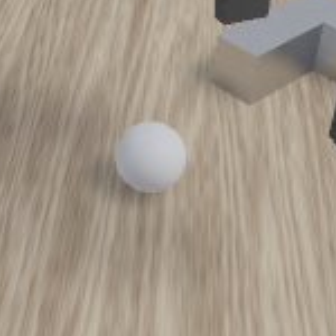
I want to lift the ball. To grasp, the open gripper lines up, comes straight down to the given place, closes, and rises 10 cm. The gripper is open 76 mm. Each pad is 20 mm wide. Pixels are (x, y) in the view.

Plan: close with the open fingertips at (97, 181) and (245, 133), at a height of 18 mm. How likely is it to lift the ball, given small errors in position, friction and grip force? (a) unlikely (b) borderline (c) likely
c
